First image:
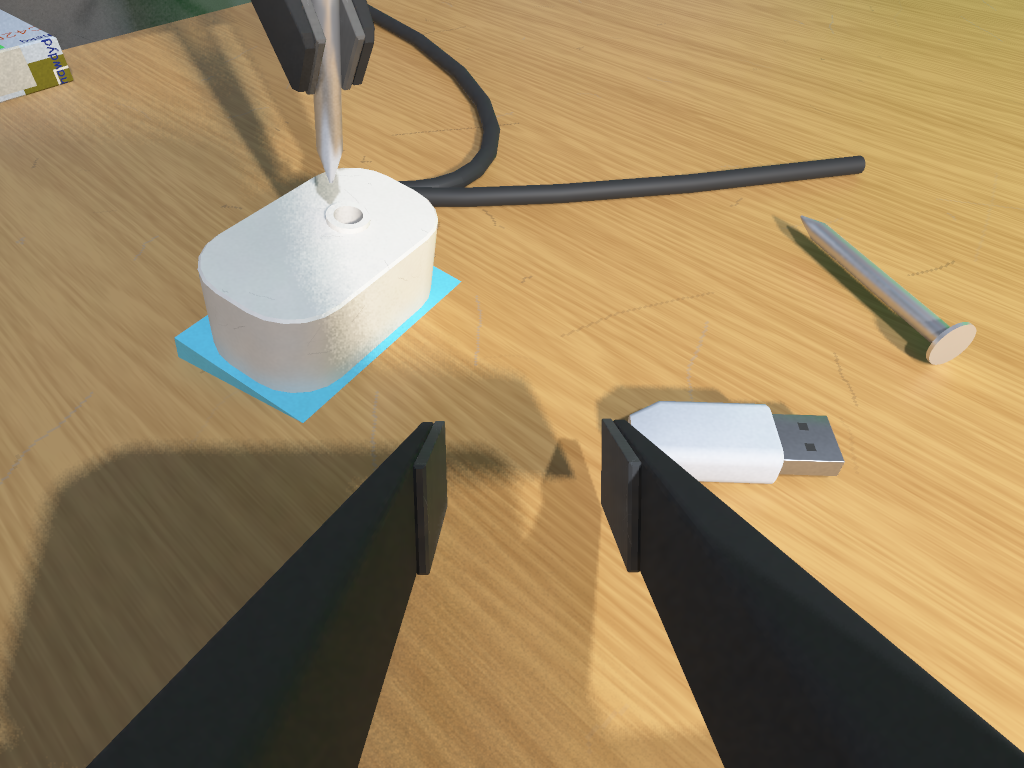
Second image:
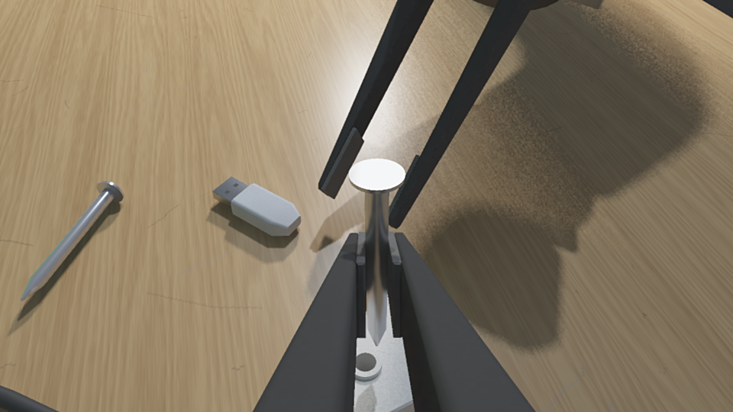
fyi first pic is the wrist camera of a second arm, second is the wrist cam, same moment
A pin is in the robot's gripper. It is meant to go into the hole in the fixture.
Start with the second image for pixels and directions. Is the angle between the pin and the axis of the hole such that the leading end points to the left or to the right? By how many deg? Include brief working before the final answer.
Leading end at (376, 345)
50 mm back along its center line: (376, 197)
If it were straight, that would be at (375, 197)
The difference has a component of 1.8 px to the right
At about 4.72 px/mm, that's 1.8 / 4.72 = 0.4 mm
Its back end leans asin(0.4 / 50) = 0° that way
Answer: 0 degrees
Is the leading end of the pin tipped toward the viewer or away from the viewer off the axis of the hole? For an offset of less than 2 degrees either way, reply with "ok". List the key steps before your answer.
If it were straight, the pin would be seen about 37° from end-on
It's seen about 37° from end-on
Its back end leans 37 - 37 = 0°
Answer: ok
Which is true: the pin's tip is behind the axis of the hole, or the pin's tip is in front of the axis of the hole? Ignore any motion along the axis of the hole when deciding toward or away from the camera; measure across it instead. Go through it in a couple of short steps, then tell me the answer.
The second image: leading end at (376, 345), hole at (365, 362)
The first image: leading end at (331, 182), hole at (348, 214)
Let g be the gap along the axis, d the offset away from the second image's camera, and s the offset to the right in the second image
s ≈ 3.4 mm
In the second image it looks 4.2 mm out along the axis: 0.58 g + 0.82 d - 0.02 s = 4.2
In the first image it looks 6.6 mm out along the axis: 0.79 g - 0.57 d - 0.23 s = 6.6
Solving: g = 8.7 mm, d = -0.9 mm
Answer: In front
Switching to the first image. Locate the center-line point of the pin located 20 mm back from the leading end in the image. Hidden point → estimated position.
(327, 91)
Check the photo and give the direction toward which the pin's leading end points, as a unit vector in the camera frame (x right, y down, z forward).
[-0.15, 0.63, 0.76]
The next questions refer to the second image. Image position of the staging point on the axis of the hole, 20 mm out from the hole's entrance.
(363, 315)
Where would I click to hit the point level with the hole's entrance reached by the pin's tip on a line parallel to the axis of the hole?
(377, 364)
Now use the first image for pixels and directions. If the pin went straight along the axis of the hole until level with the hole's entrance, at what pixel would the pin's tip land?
(332, 215)
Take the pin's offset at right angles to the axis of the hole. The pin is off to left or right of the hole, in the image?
Left
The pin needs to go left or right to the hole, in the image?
Right
